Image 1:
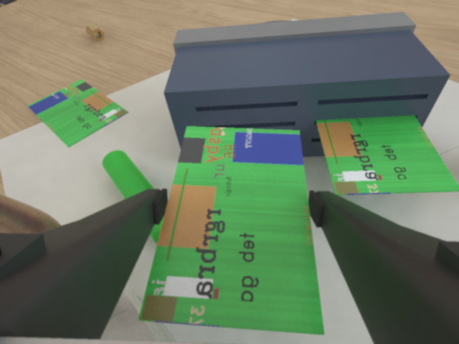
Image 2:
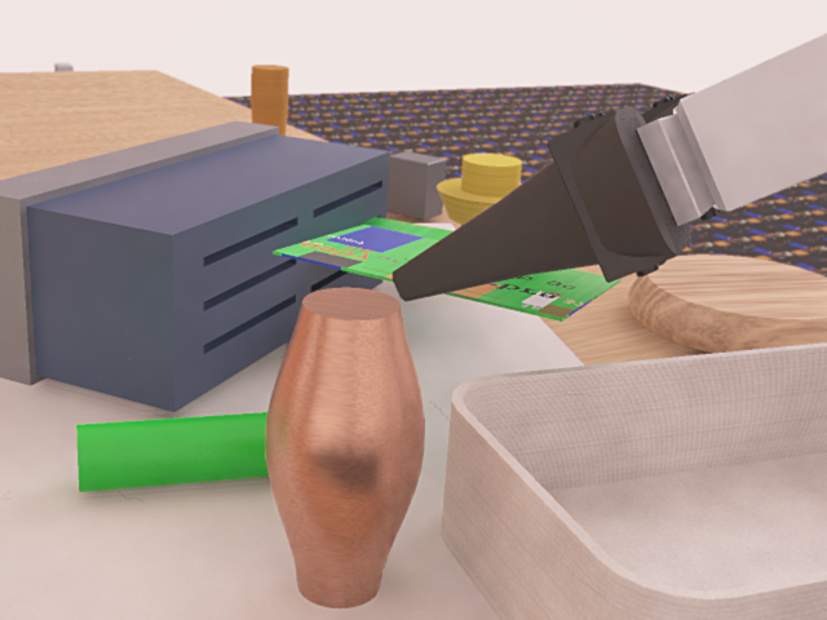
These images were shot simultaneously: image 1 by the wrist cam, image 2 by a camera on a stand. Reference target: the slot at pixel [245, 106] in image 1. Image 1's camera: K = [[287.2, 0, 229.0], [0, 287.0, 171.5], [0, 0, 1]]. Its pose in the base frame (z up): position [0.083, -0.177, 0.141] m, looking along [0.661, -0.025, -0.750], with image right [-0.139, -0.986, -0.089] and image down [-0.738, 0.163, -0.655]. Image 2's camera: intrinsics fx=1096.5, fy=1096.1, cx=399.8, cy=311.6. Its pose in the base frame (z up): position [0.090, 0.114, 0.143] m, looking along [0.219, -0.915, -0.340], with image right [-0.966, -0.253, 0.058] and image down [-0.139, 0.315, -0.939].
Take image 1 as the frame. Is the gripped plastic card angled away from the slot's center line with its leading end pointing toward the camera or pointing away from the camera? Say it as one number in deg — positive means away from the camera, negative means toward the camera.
-1
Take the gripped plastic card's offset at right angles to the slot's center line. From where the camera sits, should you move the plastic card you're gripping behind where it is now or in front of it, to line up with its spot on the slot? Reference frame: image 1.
Behind
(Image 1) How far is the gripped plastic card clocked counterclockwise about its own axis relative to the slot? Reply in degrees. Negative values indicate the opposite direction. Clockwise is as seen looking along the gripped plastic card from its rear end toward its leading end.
-4
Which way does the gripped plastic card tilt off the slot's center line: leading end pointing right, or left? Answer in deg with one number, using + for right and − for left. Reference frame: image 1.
3
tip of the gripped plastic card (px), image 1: [242, 128]
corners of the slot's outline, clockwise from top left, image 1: [195, 107], [297, 101], [297, 105], [196, 111]
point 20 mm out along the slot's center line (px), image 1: [246, 130]
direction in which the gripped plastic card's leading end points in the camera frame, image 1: [0.07, -0.77, 0.64]
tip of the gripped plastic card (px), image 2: [321, 238]
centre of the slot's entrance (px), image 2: [253, 240]
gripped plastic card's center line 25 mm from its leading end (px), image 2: [394, 254]
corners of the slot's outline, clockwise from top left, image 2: [203, 257], [297, 216], [297, 225], [203, 267]
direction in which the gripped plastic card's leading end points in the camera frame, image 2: [-0.89, -0.22, 0.40]
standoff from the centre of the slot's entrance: 25 mm
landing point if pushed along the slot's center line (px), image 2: [251, 225]
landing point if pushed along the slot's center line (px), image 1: [242, 98]
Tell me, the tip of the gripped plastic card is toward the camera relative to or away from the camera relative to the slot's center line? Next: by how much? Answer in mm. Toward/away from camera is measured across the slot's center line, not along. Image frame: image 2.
toward, 3 mm
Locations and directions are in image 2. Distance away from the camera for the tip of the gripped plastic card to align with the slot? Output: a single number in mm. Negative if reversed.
3
